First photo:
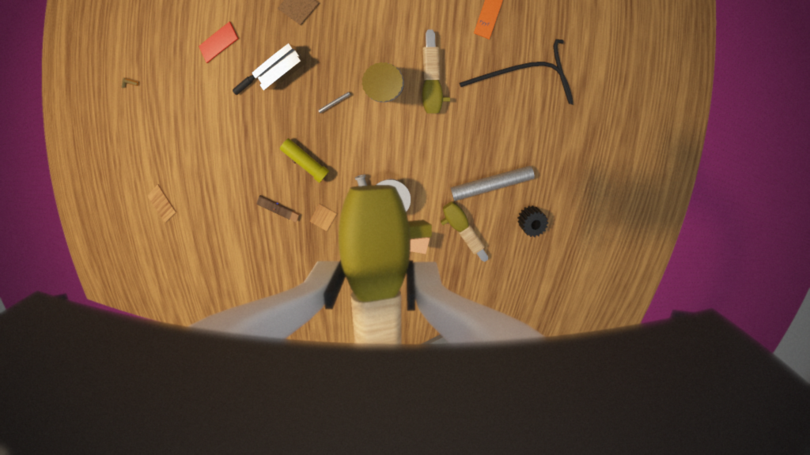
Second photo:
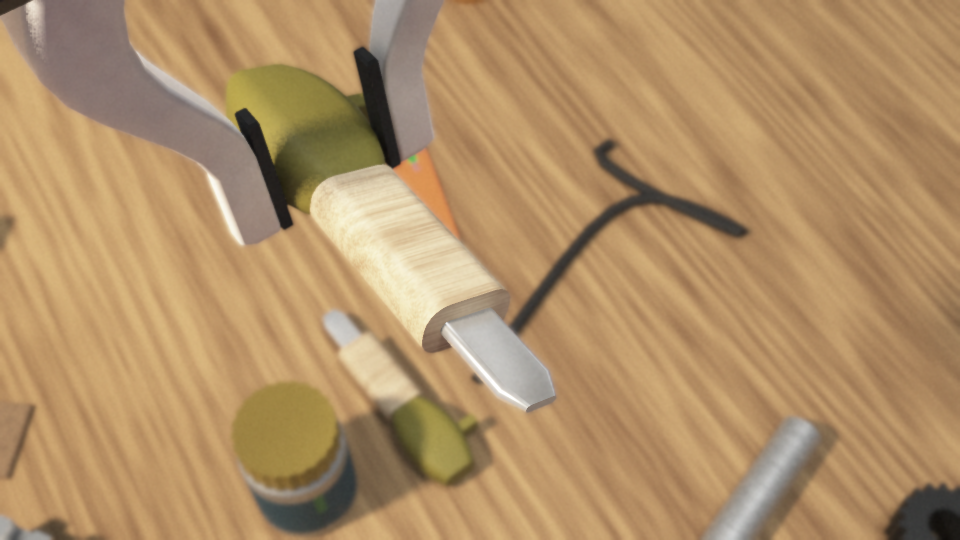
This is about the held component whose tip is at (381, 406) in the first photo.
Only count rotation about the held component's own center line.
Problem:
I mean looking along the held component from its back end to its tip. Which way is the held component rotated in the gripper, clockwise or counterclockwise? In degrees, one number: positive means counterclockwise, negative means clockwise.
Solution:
+20

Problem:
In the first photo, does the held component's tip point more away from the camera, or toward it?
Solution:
away
